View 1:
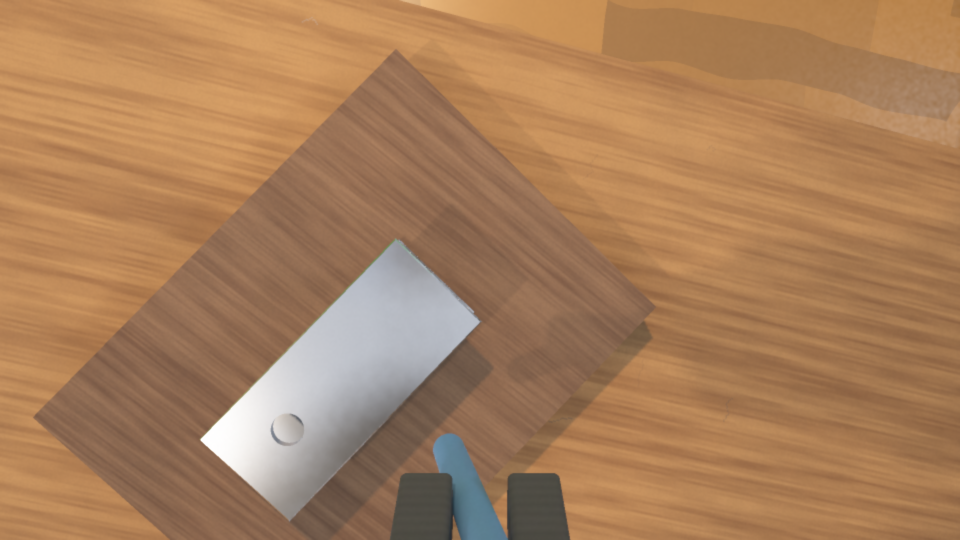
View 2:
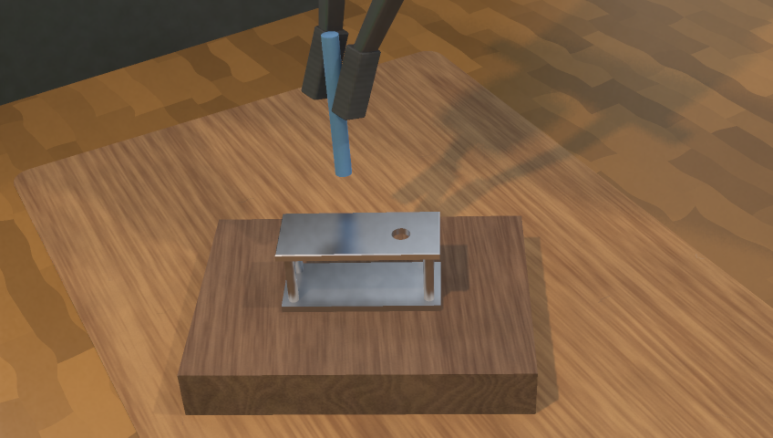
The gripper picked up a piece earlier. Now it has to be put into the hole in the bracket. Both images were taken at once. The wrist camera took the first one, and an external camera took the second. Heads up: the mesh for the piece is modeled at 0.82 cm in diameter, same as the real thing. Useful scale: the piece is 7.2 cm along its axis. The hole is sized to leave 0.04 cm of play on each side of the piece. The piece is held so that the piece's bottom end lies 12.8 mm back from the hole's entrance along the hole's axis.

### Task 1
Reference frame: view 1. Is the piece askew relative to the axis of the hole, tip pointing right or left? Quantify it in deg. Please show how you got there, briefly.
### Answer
Tip at (448, 448)
50 mm back along its center line: (480, 530)
If it were straight, that would be at (458, 520)
The difference has a component of 22.6 px right
At about 5.19 px/mm, that's 22.6 / 5.19 = 4.4 mm
Its back end leans asin(4.4 / 50) = 5° that way, so its tip points left
Answer: 5 degrees left

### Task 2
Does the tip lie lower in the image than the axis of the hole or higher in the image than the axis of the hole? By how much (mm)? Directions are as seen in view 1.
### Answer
2.7 mm lower

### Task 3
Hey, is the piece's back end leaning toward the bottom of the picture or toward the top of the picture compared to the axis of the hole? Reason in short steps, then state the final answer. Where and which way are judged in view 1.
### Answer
Tip at (448, 448)
50 mm back along its center line: (480, 530)
If it were straight, that would be at (458, 520)
The difference has a component of 11.3 px toward the bottom of the picture
At about 5.14 px/mm, that's 11.3 / 5.14 = 2.2 mm
Its back end leans asin(2.2 / 50) = 3° that way, so its tip points toward the top of the picture
Answer: down
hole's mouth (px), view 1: (287, 429)
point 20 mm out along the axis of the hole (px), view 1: (272, 450)
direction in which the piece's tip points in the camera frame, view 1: [-0.16, -0.08, 0.98]
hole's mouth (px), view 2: (401, 234)
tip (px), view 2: (343, 173)
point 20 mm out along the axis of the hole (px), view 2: (399, 199)
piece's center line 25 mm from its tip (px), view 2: (339, 126)
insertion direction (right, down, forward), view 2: [0.04, 0.81, 0.59]
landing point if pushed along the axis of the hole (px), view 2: (345, 194)
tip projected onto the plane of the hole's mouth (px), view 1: (447, 436)

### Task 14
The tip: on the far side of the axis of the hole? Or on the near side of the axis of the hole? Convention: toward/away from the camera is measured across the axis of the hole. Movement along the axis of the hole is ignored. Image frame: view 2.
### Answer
far side

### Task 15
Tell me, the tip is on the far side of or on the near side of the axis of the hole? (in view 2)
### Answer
far side

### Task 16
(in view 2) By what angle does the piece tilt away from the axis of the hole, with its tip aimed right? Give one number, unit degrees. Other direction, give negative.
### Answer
1
